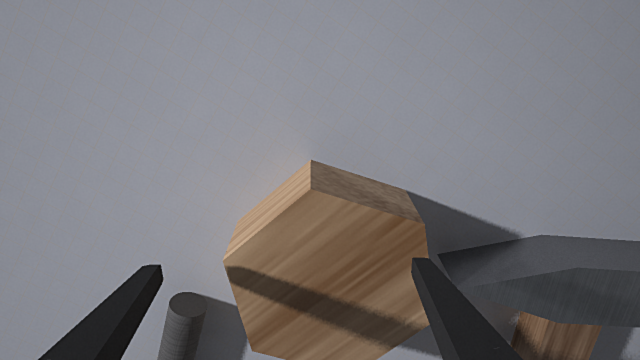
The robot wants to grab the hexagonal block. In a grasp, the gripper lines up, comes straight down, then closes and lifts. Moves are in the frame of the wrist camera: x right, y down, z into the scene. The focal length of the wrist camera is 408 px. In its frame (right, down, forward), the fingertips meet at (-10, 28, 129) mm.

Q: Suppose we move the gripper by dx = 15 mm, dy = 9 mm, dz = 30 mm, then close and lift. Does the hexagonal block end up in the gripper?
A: Yes.

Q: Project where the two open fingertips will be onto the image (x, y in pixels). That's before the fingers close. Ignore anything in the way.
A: (230, 277) and (432, 272)
